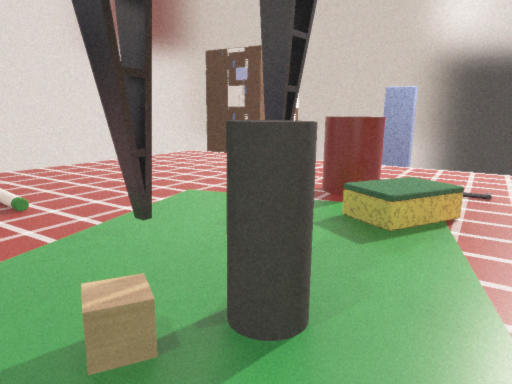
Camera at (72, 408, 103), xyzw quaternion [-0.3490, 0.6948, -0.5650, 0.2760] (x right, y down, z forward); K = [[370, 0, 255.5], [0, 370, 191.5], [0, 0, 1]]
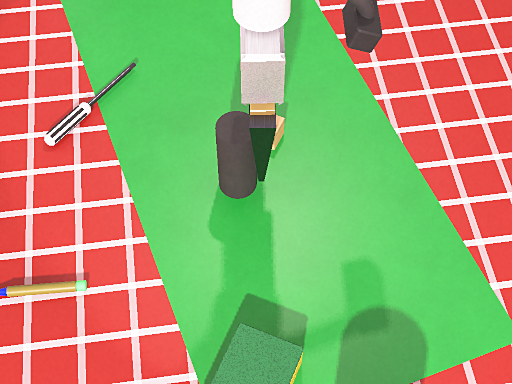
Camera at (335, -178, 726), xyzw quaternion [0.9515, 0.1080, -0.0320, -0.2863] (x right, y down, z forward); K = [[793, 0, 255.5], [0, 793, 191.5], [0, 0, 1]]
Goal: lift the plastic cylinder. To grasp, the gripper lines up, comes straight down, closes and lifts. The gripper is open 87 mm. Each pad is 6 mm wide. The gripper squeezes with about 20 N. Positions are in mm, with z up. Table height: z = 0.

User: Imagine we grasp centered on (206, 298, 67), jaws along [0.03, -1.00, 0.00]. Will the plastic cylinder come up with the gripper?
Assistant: Yes.
